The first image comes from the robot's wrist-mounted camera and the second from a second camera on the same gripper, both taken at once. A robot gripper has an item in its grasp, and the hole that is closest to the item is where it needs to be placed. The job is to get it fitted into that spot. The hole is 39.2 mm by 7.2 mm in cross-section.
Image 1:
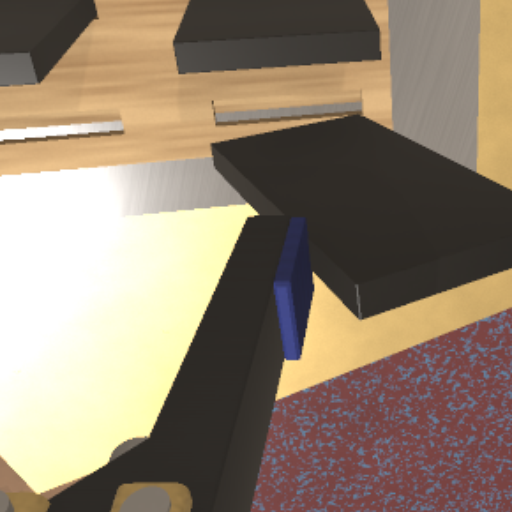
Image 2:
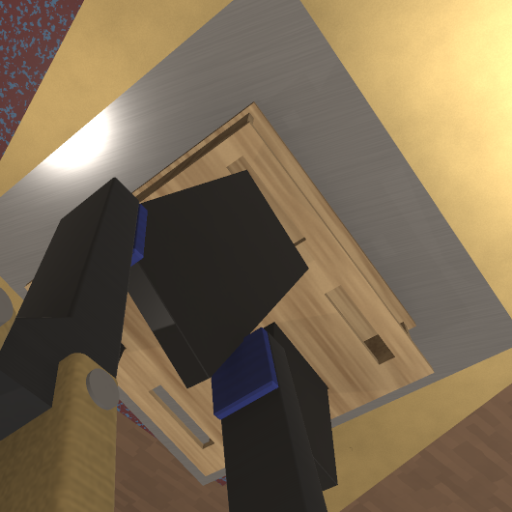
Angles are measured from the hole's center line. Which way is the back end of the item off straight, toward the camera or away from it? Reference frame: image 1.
Toward the camera, by 8°.
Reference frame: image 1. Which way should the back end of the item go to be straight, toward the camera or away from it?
Away from the camera, by 8°.
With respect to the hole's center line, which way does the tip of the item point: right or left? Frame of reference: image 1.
left
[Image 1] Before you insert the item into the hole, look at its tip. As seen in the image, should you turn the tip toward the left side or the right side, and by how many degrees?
The right side, 19 degrees
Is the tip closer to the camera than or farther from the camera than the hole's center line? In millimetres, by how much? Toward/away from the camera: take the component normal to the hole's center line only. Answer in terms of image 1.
farther, 1.5 mm
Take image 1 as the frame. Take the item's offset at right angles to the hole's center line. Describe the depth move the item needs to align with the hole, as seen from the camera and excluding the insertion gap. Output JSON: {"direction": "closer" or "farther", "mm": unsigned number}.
{"direction": "closer", "mm": 1.5}
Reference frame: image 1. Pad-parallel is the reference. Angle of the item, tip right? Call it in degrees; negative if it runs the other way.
-29
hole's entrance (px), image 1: (289, 107)
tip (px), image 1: (289, 139)
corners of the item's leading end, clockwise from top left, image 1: (209, 143), (358, 113), (360, 136), (214, 167)
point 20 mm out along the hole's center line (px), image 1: (291, 137)
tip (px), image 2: (270, 223)
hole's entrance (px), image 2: (267, 204)
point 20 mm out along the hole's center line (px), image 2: (265, 226)
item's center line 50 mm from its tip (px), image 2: (210, 261)
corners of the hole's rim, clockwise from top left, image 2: (226, 167), (242, 155), (306, 239), (289, 249)
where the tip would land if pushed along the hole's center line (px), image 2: (271, 203)
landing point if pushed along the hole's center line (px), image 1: (287, 113)
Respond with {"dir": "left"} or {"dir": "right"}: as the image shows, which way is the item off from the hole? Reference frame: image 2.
{"dir": "right"}
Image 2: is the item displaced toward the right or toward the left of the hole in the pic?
toward the right
